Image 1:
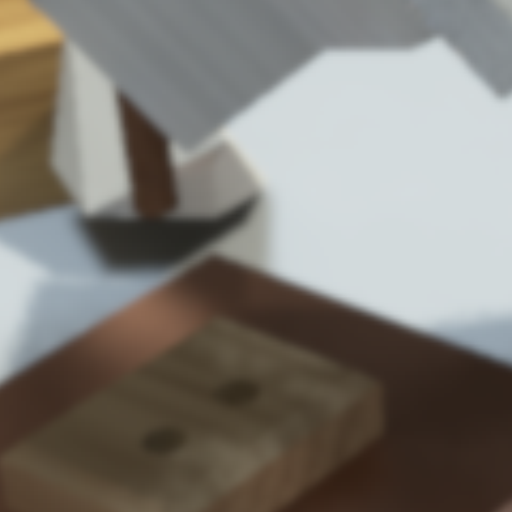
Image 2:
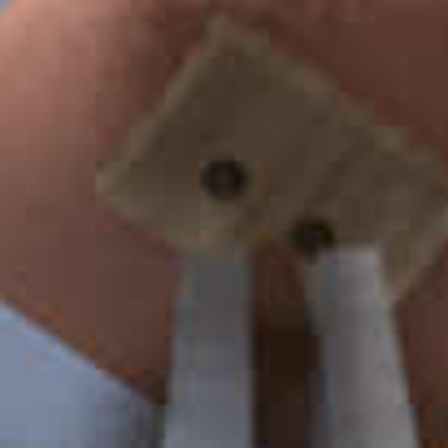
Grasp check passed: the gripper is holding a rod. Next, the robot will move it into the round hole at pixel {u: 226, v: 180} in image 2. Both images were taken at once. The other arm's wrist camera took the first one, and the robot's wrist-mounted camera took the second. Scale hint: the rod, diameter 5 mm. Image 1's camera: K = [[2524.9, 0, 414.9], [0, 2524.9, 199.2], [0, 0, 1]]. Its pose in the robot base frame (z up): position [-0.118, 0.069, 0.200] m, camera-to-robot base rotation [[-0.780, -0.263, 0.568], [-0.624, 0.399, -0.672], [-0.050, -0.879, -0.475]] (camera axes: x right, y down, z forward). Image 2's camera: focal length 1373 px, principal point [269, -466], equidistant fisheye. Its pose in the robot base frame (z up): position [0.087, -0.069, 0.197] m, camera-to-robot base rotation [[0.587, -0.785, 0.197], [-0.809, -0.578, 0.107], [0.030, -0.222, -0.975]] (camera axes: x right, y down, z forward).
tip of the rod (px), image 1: [156, 206]
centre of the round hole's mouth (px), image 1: [165, 440]
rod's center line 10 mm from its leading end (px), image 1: [143, 123]
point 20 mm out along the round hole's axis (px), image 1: [147, 284]
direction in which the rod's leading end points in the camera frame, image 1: [0.09, 0.88, 0.47]
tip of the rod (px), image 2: [271, 262]
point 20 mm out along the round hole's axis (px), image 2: [226, 229]
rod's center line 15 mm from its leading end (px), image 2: [278, 308]
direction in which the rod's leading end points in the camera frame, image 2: [-0.03, 0.26, 0.96]
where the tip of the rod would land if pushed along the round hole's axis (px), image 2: [263, 190]
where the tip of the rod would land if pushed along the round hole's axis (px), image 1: [180, 419]
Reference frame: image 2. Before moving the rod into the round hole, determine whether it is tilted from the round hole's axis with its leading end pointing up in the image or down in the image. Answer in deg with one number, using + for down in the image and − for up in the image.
2.3
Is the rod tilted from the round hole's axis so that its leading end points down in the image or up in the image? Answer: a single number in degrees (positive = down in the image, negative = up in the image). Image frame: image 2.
2.3
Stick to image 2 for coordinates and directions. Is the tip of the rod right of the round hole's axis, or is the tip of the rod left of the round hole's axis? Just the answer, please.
right
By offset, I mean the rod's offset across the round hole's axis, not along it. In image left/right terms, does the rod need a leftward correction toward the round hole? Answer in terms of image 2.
Yes
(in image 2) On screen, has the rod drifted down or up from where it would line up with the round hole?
Down
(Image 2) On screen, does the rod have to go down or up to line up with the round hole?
Up
